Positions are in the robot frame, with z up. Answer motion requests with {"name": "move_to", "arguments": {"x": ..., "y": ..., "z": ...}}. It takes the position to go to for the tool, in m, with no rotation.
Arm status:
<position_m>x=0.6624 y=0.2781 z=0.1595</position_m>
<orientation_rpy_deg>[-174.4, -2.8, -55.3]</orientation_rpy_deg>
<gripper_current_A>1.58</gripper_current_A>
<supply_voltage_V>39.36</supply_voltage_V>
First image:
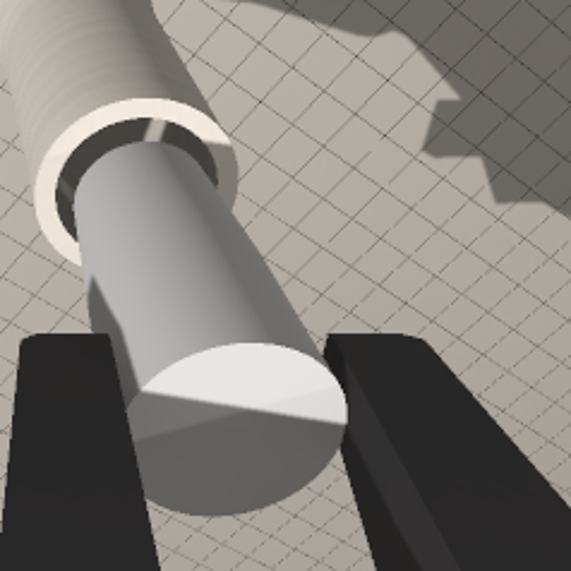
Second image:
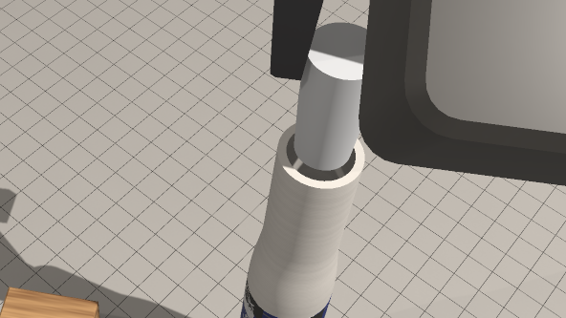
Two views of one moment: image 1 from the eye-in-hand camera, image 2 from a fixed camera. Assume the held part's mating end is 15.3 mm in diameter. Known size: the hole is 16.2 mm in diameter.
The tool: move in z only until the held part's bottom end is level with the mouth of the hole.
{"name": "move_to", "arguments": {"x": 0.6624, "y": 0.2781, "z": 0.1573}}
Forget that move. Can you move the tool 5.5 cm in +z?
{"name": "move_to", "arguments": {"x": 0.6624, "y": 0.2781, "z": 0.2145}}
